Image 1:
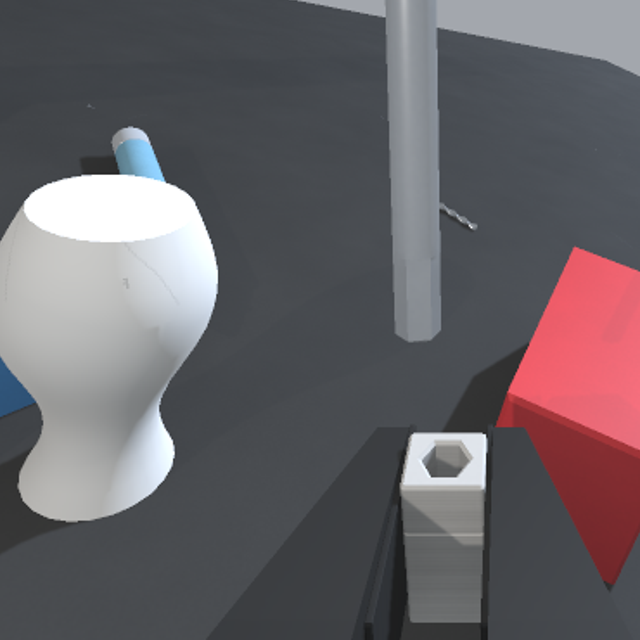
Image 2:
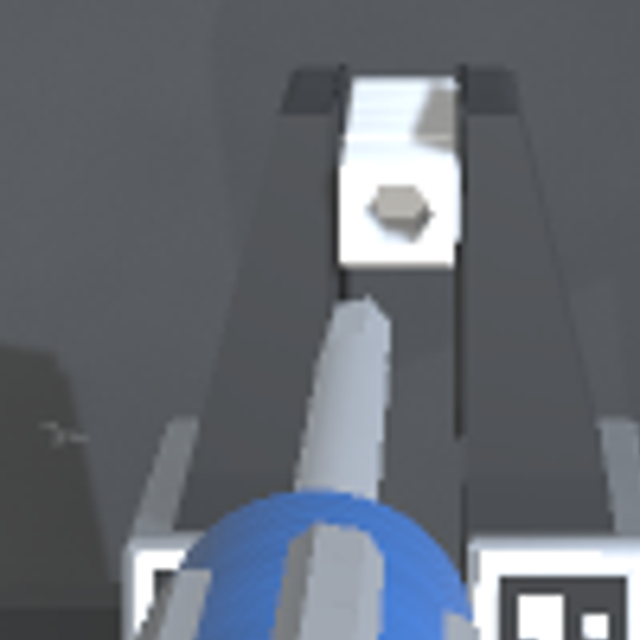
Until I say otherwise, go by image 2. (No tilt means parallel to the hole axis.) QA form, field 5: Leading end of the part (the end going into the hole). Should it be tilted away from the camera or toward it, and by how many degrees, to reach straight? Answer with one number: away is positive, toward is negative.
-8°
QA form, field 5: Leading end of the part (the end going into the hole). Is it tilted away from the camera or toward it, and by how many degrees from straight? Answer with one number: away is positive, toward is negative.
8°
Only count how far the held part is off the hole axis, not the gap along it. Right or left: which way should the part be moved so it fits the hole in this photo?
right
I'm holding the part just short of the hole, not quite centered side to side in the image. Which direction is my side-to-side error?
Leftward.
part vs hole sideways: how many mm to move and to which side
2.3 mm, right
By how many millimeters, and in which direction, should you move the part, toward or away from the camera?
1.6 mm toward the camera
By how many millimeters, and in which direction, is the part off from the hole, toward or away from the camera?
1.6 mm away from the camera
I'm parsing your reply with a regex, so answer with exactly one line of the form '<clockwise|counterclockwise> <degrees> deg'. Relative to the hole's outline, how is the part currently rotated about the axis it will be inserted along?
counterclockwise 12 deg
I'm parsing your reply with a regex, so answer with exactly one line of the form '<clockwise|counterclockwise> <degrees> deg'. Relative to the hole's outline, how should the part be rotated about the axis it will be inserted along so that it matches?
clockwise 12 deg
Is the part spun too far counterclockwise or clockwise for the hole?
Counterclockwise
